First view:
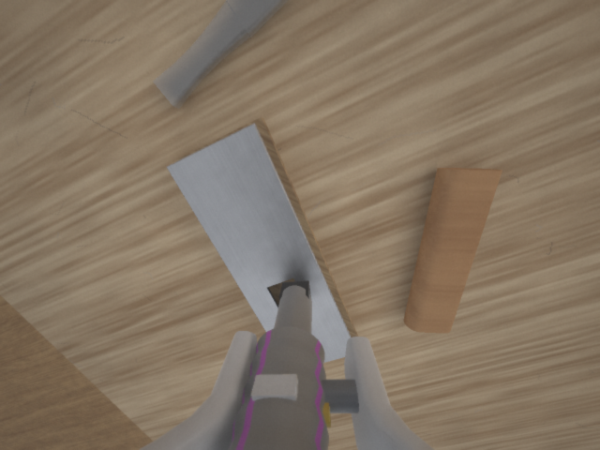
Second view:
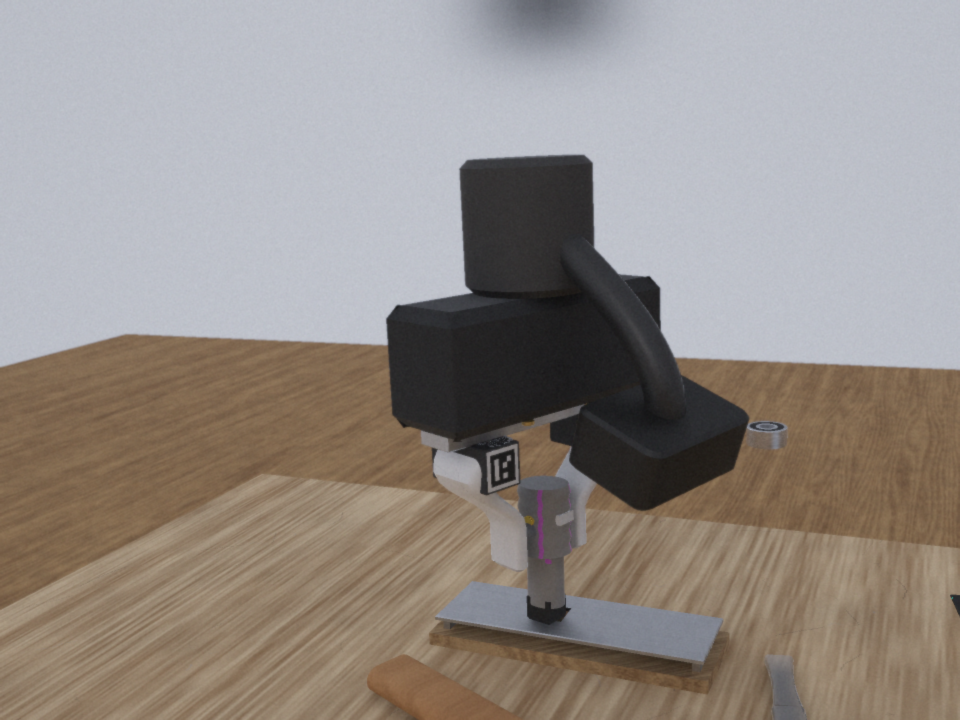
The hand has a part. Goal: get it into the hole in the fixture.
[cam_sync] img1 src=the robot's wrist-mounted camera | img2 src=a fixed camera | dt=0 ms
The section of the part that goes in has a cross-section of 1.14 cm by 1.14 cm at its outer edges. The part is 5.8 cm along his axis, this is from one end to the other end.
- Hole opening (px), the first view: (286, 294)
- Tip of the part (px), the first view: (297, 291)
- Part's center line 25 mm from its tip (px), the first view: (291, 341)
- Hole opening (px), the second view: (551, 612)
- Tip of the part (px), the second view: (546, 617)
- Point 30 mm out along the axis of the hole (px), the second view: (549, 544)
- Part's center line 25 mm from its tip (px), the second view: (545, 559)
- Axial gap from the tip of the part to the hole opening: 0.4 mm
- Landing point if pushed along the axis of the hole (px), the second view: (546, 618)
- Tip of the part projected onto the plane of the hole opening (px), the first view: (297, 290)
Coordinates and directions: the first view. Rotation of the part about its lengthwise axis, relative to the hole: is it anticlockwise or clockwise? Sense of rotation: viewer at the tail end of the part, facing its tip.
Clockwise
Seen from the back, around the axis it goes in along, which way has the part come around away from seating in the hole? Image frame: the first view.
Clockwise
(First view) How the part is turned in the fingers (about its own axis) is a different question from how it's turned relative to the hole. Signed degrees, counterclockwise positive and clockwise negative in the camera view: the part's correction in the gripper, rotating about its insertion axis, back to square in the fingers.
-9°
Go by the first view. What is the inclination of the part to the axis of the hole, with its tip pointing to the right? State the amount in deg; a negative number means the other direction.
2
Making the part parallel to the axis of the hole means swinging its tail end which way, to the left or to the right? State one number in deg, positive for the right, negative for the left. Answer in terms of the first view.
2
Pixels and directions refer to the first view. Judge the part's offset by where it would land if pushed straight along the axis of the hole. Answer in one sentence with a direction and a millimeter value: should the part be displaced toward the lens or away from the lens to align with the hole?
It should be displaced 2.7 mm away from the lens.
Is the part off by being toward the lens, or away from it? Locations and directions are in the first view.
Toward the lens, 2.7 mm.
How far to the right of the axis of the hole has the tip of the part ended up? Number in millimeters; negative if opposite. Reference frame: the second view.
-2.1
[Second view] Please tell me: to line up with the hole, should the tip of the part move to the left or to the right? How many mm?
2.1 mm right
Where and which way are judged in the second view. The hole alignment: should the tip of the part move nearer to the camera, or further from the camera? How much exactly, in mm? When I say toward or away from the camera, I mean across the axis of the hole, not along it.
5.2 mm further
